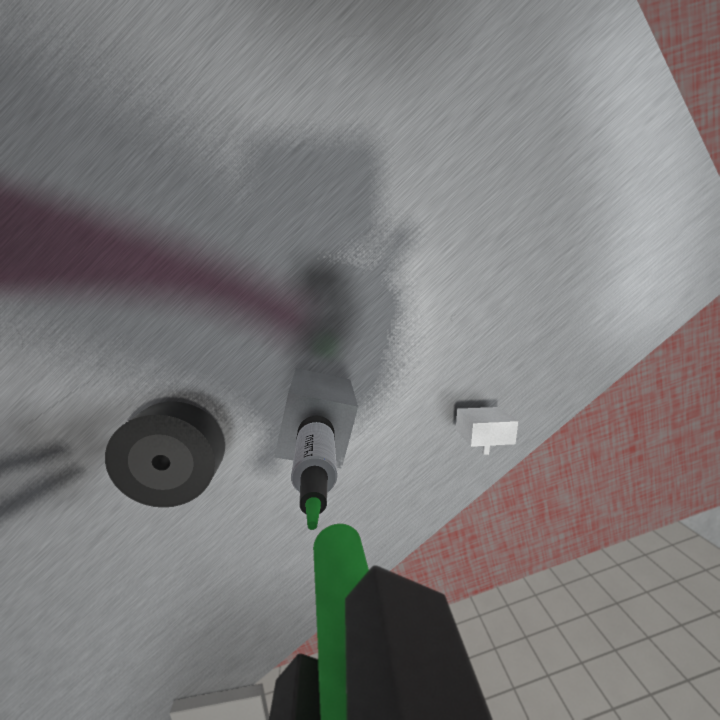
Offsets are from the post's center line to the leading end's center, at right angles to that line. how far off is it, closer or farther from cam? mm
closer, 1 mm
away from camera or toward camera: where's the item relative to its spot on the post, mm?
toward camera, 1 mm
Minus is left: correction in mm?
-6 mm
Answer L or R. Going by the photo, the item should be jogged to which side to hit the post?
L
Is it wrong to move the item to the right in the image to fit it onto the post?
Yes
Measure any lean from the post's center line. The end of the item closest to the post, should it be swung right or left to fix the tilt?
It should be swung right.
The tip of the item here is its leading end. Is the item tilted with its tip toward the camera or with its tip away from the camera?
It's tilted 6.3° with its tip away from the camera.
